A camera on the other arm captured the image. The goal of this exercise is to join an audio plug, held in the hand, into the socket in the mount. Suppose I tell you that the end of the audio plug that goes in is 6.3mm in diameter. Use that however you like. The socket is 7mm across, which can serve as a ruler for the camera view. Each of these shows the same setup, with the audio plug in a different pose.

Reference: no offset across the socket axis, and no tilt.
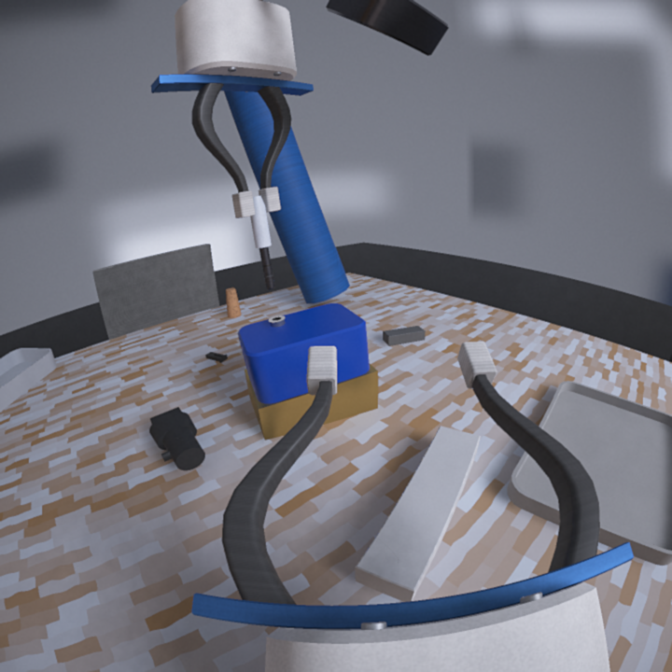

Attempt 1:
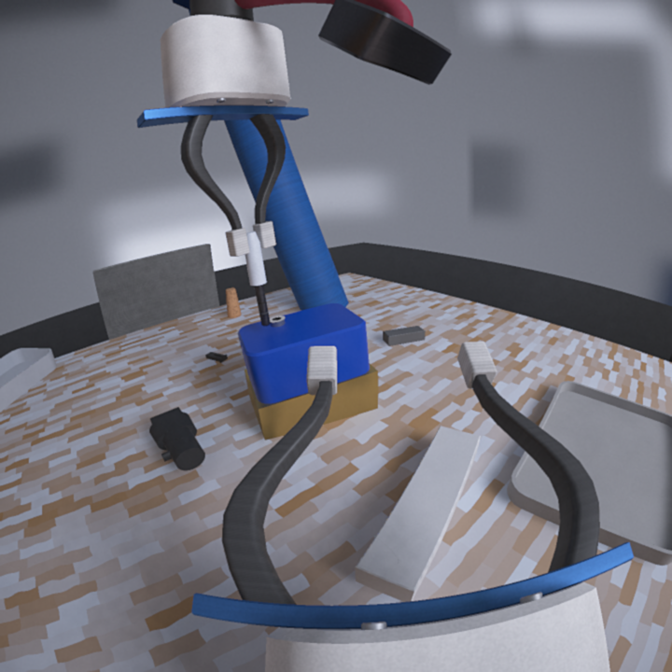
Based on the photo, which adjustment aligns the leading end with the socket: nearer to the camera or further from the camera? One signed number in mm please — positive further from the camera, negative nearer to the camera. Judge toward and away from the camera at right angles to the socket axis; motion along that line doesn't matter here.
9.3

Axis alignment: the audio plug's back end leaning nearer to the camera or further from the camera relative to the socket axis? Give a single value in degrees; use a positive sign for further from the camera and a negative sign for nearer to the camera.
-0.2

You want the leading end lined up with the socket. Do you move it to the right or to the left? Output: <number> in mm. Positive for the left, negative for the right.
-8.1

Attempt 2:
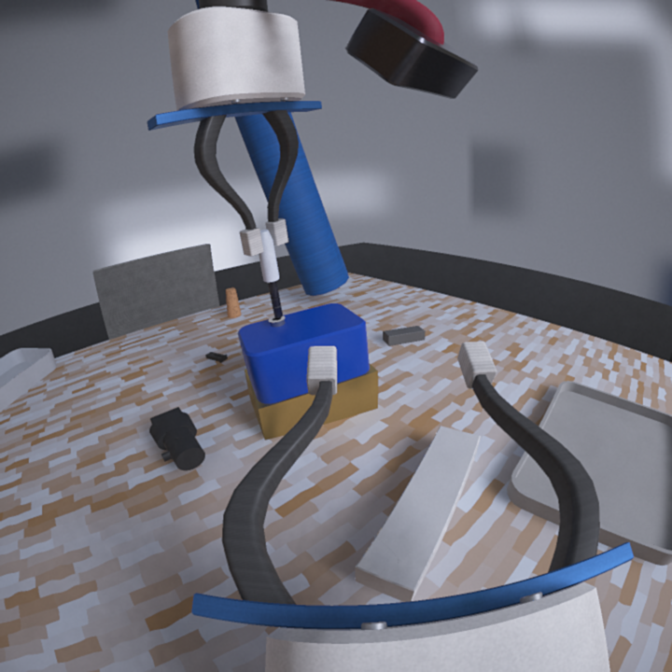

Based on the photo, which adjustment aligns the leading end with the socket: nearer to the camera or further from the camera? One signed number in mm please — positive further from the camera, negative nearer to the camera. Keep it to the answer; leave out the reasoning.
-1.4

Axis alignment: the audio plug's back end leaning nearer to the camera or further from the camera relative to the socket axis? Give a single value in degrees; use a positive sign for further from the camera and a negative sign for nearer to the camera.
-7.7

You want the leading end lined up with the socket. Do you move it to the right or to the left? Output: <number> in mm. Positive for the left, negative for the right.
1.9

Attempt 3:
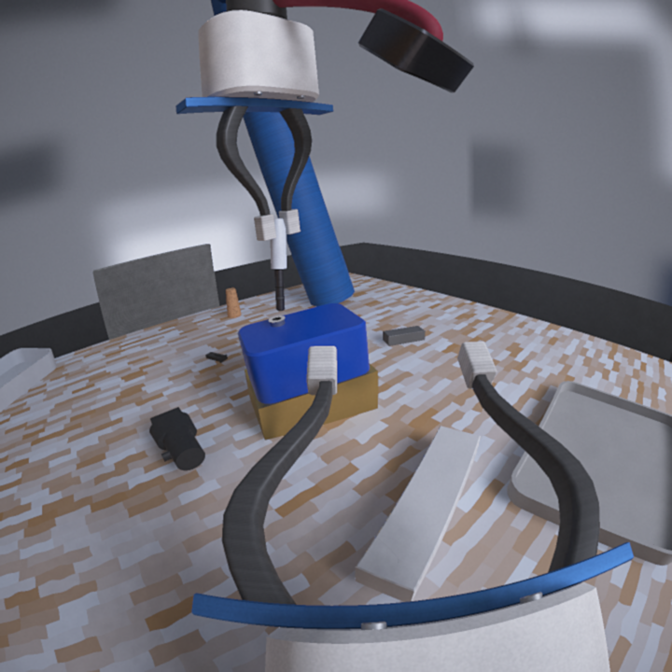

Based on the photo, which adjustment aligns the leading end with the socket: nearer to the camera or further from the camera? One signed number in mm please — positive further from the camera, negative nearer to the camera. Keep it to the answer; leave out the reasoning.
0.9

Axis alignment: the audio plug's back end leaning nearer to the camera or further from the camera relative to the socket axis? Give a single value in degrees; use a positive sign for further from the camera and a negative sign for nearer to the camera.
5.7

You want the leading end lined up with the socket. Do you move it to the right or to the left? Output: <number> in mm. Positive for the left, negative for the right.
3.8

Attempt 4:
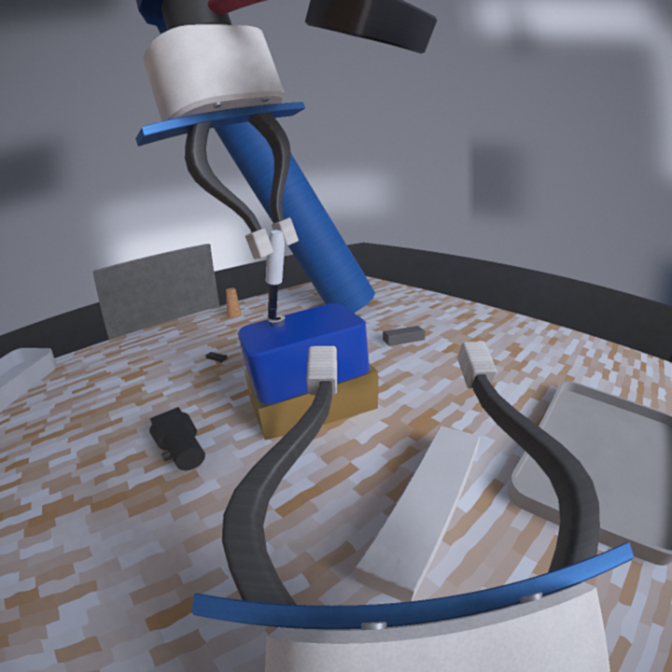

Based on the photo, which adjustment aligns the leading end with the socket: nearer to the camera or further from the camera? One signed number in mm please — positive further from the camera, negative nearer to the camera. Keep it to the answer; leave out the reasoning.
2.3

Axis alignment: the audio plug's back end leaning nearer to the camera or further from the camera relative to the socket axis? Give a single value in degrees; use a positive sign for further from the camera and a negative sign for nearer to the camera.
-14.9

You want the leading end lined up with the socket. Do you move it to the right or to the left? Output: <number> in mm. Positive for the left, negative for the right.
-3.2

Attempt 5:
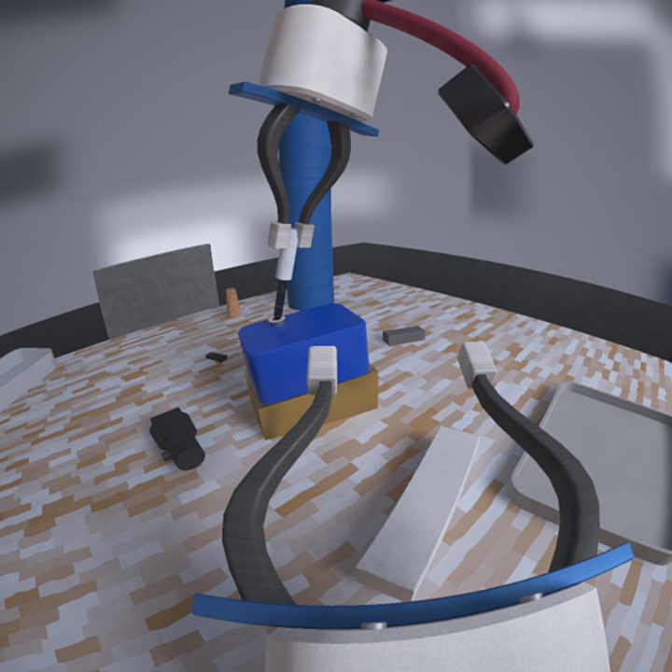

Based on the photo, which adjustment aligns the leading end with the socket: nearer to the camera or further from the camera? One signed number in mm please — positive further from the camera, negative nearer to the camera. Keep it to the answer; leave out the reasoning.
-1.2

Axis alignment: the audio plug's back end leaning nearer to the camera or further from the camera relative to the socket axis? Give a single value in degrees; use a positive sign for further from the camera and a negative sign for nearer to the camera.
-5.7

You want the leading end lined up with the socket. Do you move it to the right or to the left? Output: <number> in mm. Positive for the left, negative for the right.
0.9

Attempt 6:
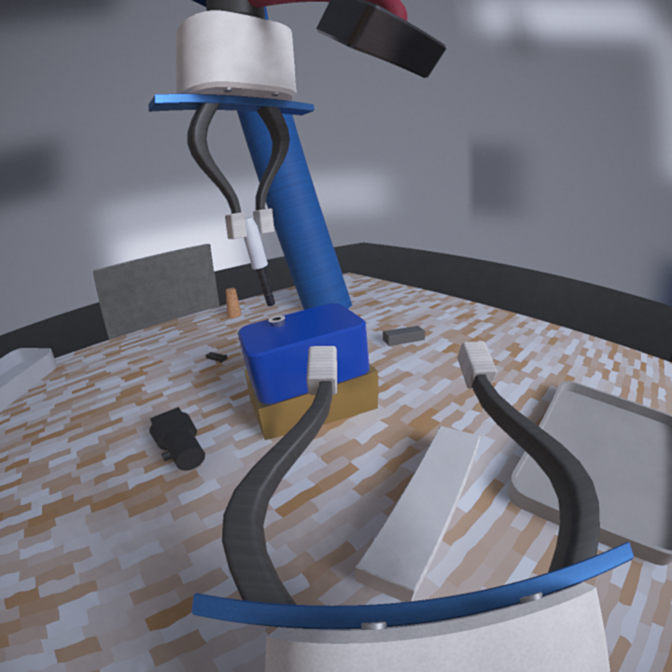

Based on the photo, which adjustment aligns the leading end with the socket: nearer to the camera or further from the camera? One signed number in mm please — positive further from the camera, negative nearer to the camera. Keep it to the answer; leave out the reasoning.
-2.7

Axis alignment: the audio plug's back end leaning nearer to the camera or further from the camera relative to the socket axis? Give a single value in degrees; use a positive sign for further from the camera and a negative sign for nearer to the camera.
-3.9

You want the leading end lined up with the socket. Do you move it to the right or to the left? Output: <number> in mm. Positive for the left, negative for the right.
-1.8
